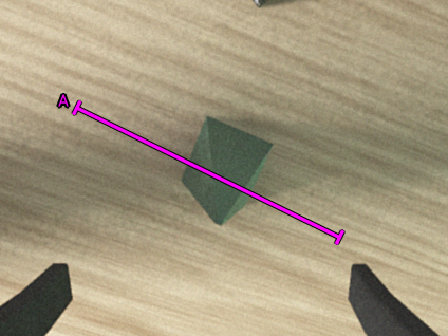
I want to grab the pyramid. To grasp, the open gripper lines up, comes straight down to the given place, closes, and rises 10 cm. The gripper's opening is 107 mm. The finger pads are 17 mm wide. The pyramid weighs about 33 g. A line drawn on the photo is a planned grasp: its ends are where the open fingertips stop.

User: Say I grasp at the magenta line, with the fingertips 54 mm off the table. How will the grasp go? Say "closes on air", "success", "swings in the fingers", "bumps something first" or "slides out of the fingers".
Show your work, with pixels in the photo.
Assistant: Open fingertips: (76, 107) and (339, 237)
Way in: clear.
The fingers overlap it by 23 mm from their tips.
Width at the pads: 13 mm
Once gripped, the pads press on it about 15° from head-on.
Weight: about 33 g
Center of mass: (225, 173), 2 mm horizontally from the middle of where it's gripped
The pads can hold that.
Answer: success
